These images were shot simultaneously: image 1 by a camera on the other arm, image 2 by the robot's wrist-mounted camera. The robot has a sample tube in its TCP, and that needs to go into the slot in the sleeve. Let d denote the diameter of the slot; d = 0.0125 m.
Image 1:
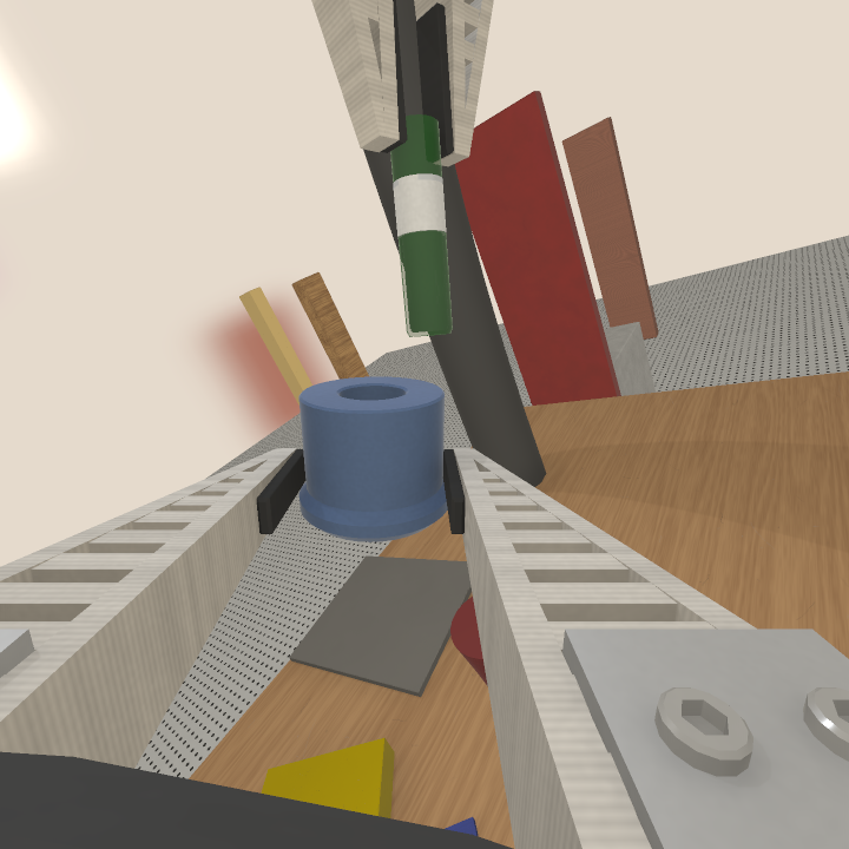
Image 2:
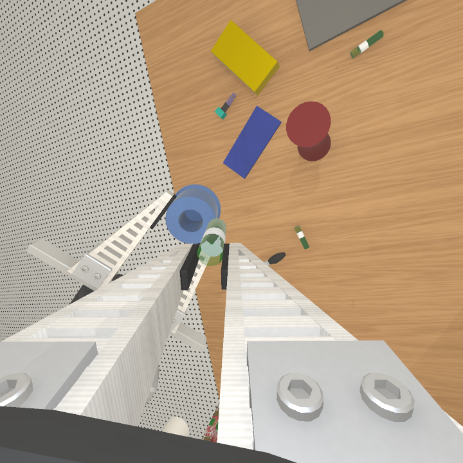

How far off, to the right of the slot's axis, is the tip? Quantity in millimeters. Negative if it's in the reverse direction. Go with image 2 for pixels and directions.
14
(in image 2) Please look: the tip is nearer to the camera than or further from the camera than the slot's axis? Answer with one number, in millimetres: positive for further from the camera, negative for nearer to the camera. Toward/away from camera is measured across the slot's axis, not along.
-5
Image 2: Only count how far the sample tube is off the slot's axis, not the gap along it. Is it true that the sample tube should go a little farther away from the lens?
Yes
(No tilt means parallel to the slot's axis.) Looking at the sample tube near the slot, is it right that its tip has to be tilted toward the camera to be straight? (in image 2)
Yes
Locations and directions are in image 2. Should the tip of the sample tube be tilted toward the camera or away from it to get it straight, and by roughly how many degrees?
Toward the camera, 7°
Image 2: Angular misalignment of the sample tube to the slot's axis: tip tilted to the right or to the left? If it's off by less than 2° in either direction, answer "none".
Right
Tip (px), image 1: (430, 335)
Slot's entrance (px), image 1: (372, 391)
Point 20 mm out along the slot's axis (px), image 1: (369, 277)
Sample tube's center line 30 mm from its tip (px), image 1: (416, 170)
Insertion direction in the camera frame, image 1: [0.00, 0.95, 0.32]
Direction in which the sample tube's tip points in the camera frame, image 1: [0.09, 0.97, 0.22]
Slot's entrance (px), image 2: (190, 221)
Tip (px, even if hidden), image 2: (217, 227)
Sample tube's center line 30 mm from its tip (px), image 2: (212, 247)
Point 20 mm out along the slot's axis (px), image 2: (183, 237)
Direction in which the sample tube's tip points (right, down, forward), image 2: [0.02, -0.27, 0.96]
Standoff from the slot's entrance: 9 mm
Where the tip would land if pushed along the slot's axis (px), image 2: (218, 220)
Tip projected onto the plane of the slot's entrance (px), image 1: (429, 380)
